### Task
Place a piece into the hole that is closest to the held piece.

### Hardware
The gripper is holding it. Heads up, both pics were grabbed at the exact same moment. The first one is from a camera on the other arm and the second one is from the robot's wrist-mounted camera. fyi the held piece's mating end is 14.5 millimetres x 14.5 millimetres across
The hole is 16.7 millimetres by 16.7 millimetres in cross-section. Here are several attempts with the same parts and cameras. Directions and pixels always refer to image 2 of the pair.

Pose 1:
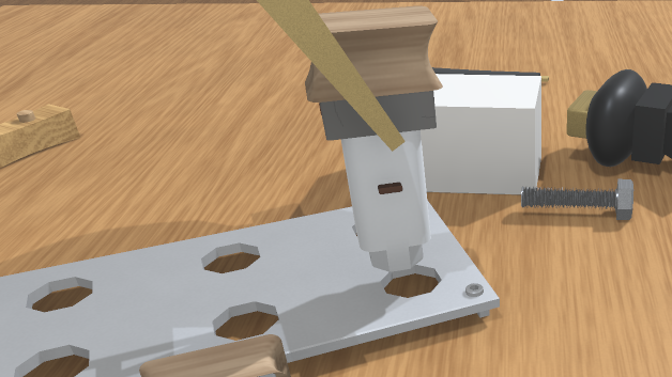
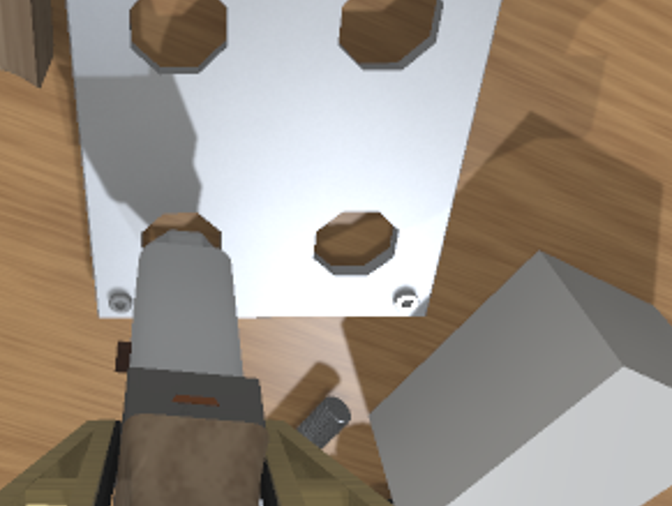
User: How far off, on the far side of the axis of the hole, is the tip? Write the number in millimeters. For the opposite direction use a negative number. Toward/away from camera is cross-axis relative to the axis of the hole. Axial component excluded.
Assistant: -3.3
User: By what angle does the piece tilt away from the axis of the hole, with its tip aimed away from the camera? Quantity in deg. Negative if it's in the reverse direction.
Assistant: 0
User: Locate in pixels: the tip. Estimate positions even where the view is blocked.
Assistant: (181, 259)
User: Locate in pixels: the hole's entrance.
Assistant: (181, 246)
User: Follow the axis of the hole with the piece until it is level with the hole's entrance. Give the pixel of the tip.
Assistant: (180, 233)

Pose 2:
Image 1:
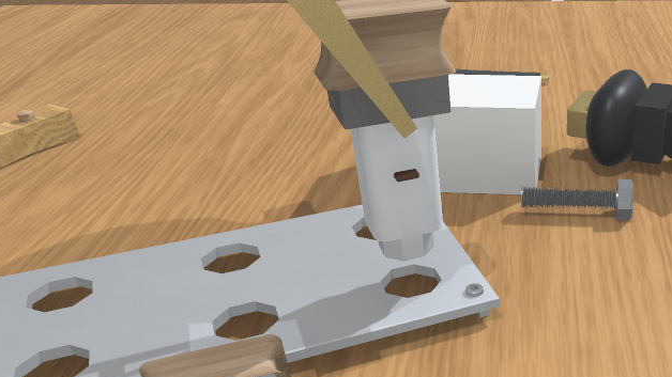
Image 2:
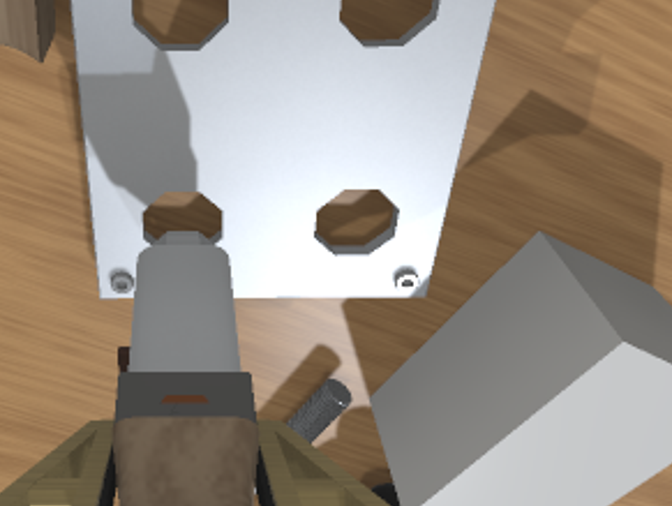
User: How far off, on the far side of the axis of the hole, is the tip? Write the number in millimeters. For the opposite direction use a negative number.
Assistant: 0.0
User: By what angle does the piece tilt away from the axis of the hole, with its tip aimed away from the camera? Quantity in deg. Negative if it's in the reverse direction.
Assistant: 0
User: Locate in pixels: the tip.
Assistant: (183, 259)
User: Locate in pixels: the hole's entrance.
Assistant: (182, 225)
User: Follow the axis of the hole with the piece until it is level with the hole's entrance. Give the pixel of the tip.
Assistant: (182, 225)

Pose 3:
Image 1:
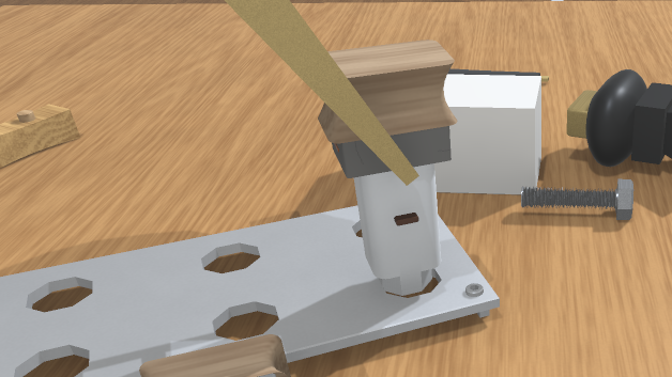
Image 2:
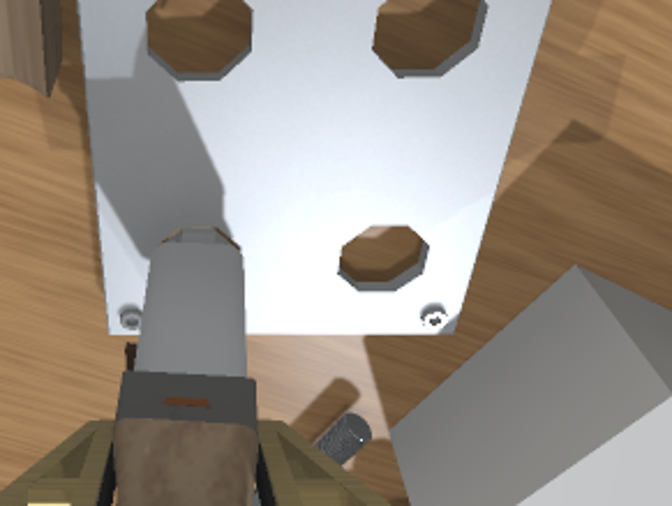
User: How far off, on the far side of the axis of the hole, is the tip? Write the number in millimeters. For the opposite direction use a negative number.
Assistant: -1.6
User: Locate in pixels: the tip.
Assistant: (197, 256)
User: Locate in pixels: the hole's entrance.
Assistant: (197, 261)
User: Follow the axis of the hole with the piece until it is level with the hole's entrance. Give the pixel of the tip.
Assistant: (197, 255)
